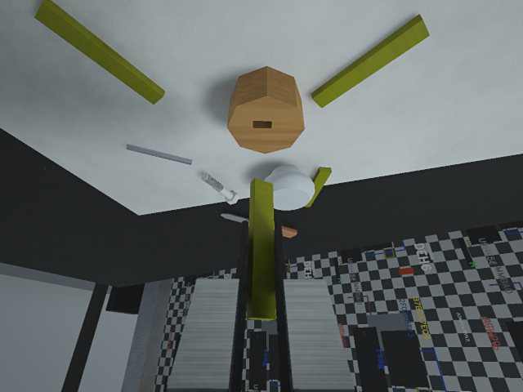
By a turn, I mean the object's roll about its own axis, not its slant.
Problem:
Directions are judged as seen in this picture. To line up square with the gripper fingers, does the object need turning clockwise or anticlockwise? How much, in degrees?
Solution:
Anticlockwise, 29 deg

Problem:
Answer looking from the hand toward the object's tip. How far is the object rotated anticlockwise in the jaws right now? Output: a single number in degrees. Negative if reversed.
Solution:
-29
